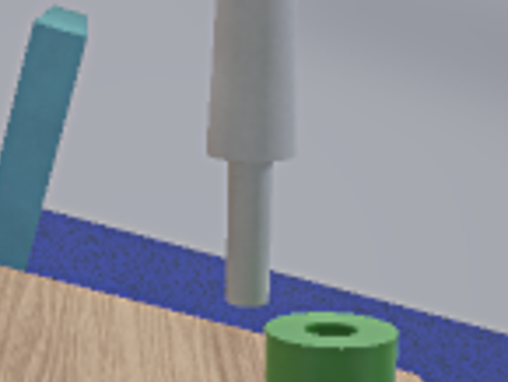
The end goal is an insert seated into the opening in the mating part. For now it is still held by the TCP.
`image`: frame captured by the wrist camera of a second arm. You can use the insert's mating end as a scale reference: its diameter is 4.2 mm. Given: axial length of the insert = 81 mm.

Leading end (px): (246, 300)
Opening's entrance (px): (331, 329)
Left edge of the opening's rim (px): (304, 328)
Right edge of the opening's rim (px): (357, 329)
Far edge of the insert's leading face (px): (247, 294)
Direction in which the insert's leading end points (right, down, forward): [0.00, 0.95, 0.30]
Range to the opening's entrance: 9.8 cm
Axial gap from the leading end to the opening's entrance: 1 mm
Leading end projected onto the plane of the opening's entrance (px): (246, 311)
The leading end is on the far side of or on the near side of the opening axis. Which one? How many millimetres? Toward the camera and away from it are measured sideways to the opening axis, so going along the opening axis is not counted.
Far side, 5 mm
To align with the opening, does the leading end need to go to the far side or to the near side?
Near side
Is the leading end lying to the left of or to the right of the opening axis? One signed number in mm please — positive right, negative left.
-8
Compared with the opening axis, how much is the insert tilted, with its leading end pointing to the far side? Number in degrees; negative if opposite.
3.6
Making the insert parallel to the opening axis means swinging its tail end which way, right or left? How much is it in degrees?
Left, 0.6 degrees
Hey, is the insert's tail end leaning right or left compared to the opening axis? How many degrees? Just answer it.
Right, 0.6 degrees
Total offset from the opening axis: 10 mm
